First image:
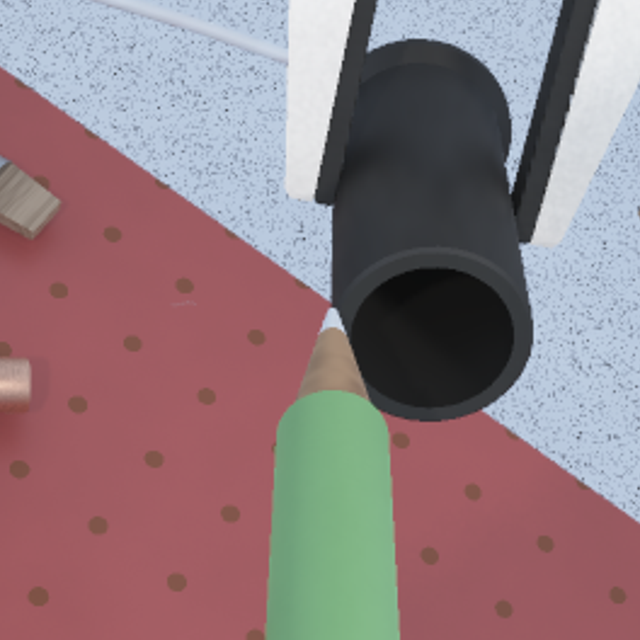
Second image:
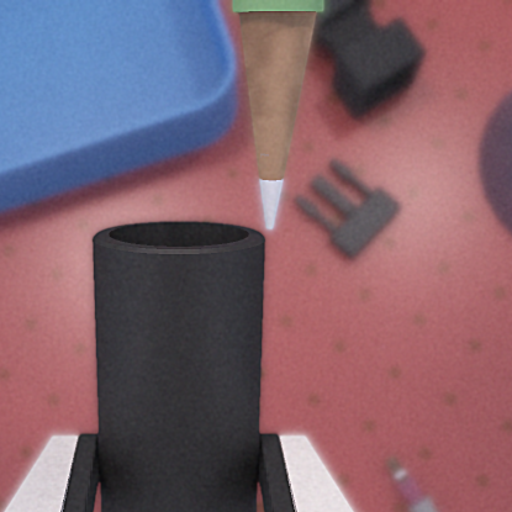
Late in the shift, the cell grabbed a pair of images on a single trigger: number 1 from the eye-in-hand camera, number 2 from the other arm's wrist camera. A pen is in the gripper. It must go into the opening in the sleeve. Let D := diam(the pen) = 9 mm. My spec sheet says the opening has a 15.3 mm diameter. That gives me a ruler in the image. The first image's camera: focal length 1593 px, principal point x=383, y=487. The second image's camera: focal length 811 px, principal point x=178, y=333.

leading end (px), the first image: x=332, y=312
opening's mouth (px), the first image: x=432, y=339
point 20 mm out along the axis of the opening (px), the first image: x=441, y=466
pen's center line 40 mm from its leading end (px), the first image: x=332, y=578
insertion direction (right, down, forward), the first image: [-0.01, -0.60, 0.80]
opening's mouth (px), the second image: x=178, y=233
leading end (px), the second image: x=269, y=229
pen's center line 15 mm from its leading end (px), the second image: x=274, y=82
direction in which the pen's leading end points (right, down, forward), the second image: [0.00, 0.94, 0.34]
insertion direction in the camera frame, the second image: [0.00, 0.96, 0.29]
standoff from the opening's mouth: 1 mm
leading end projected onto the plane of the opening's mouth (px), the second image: x=269, y=235
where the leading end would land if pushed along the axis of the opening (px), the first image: x=332, y=308
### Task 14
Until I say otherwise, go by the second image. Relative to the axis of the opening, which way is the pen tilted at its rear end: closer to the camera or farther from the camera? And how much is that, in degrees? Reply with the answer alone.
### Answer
closer, 3 degrees
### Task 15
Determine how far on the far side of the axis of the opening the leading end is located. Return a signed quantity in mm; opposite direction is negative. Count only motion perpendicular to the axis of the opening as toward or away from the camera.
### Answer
-1
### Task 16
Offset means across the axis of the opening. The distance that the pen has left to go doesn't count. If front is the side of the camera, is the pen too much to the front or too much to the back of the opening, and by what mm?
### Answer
Too much to the front, 1 mm.
